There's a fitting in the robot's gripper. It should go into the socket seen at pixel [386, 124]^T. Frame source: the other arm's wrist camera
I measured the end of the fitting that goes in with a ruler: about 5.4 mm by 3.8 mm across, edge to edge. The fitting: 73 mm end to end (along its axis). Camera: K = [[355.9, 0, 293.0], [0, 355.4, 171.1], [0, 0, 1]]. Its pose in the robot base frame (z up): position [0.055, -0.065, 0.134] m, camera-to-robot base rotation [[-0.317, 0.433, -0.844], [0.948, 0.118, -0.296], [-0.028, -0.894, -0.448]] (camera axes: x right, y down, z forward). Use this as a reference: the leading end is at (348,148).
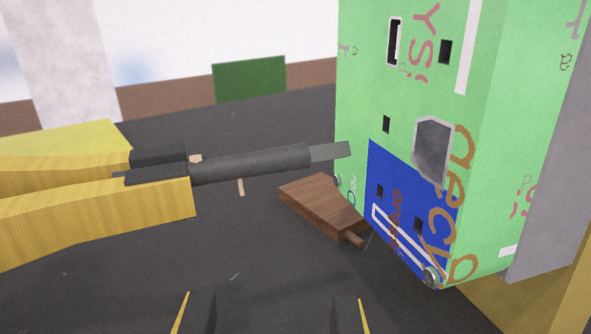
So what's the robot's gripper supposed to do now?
Turn the fitting 29° clockwise, as seen from its tail end. Move the fitting 0.0061 m toward the top of the picture and 0.0064 m to the near side. Then guide it straight in.
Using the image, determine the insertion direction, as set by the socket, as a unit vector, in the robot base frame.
[-0.60, 0.80, 0.00]
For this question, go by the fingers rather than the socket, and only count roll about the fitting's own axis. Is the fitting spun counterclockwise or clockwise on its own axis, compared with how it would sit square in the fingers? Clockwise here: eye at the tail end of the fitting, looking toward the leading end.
counterclockwise
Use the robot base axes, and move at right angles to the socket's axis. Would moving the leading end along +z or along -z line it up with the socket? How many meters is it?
+z, 0.0081 m
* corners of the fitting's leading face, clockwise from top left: (344,142), (348,141), (351,155), (347,156)
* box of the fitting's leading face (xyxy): [344, 141, 351, 156]
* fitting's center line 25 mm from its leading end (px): (277,160)
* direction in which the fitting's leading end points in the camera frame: [0.95, -0.17, 0.27]
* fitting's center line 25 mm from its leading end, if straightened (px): (277,160)
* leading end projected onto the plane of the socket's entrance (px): (378,143)
